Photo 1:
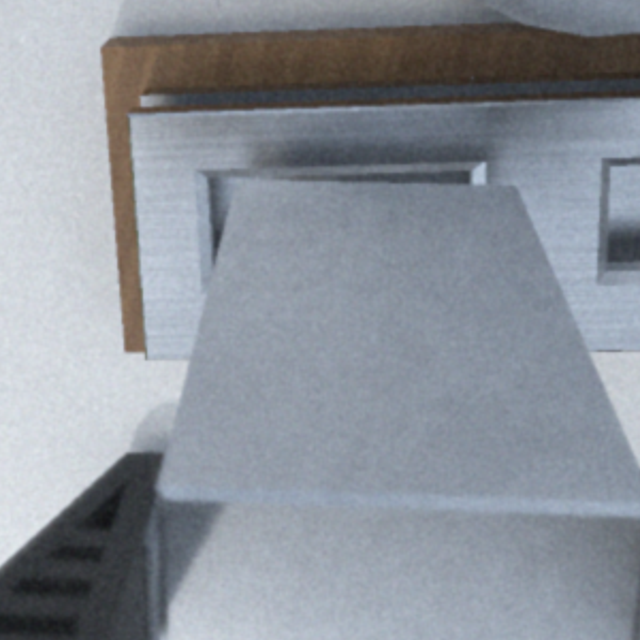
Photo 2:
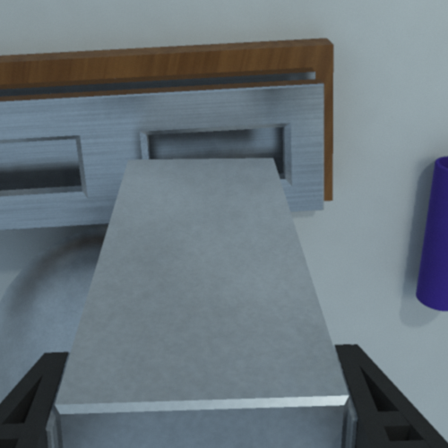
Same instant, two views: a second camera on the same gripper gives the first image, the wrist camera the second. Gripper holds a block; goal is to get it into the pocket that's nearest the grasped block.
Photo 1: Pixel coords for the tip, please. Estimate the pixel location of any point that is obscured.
(373,233)
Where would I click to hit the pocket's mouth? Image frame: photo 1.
(340,229)
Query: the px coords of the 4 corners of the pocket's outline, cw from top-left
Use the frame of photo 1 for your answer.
(206,180), (473,173), (472,278), (211,283)
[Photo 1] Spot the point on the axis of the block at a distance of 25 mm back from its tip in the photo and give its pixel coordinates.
(378,297)
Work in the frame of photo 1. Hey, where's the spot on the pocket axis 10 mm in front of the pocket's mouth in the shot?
(340,250)
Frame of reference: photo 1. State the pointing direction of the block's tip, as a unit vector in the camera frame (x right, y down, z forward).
[0.07, -0.35, 0.94]
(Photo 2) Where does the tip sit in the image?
(201,184)
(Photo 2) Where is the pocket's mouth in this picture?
(217,159)
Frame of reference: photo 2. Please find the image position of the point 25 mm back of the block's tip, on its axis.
(201,227)
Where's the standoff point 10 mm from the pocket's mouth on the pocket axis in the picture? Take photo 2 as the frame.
(218,173)
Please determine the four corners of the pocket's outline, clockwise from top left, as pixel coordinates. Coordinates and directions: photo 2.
(146,136), (285,128), (286,181), (150,189)
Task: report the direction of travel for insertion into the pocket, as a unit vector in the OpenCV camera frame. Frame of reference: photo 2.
[-0.05, -0.31, 0.95]
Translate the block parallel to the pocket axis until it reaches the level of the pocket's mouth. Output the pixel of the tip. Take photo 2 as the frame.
(201,168)
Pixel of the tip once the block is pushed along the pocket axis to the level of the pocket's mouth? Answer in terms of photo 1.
(371,212)
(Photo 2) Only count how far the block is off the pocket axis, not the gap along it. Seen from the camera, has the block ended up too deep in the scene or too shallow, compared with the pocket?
Too deep
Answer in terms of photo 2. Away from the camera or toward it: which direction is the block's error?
Away from the camera.
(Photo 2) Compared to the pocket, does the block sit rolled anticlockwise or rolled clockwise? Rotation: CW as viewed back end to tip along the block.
clockwise
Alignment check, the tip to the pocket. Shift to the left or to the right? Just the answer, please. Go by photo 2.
right
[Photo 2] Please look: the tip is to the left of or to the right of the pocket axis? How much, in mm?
5 mm left
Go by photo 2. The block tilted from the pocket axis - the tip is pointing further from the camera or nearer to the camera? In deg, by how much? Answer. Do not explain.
0.8° further
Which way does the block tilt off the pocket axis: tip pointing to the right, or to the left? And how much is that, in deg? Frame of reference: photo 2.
0.1° left
